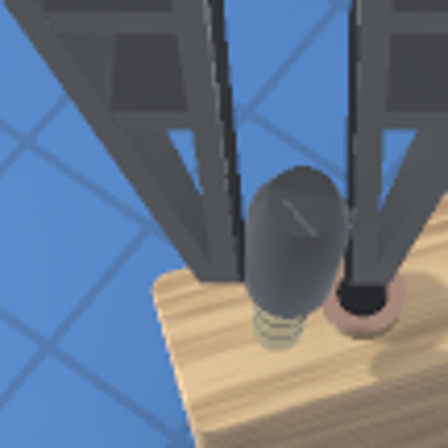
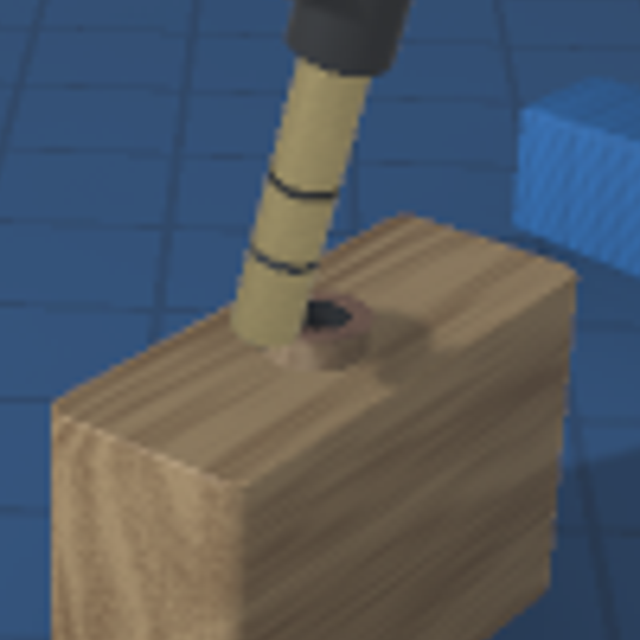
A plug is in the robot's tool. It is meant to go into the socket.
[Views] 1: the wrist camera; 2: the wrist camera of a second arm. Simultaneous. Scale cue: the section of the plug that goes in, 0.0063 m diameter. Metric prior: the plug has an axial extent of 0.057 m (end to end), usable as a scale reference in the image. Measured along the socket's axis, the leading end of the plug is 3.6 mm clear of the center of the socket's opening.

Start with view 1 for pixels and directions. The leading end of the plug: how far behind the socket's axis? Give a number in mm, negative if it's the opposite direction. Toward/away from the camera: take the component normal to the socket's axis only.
-6
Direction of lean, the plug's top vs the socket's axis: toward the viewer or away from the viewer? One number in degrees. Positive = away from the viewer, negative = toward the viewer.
-13
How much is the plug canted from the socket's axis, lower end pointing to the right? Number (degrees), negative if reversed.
-4
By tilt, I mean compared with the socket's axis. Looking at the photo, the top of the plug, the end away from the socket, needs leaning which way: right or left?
left
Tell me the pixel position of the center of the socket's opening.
(362, 293)
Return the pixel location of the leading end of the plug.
(277, 327)
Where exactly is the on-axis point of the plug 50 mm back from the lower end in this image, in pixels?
(298, 223)
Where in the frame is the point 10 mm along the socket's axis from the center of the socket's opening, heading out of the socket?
(364, 258)
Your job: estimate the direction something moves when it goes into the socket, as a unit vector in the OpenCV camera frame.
[0.00, 0.27, 0.96]
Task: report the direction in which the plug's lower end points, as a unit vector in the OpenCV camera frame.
[-0.07, 0.06, 1.00]
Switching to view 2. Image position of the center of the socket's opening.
(315, 315)
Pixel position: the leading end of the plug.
(262, 334)
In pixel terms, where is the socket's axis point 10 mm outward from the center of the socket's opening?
(320, 219)
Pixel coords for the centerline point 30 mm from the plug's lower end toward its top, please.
(339, 47)
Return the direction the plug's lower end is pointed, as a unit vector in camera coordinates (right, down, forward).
[-0.23, 0.80, 0.55]
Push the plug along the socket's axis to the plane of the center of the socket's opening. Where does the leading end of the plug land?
(261, 369)
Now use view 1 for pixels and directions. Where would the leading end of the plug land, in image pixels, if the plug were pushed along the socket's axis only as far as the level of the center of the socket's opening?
(278, 338)
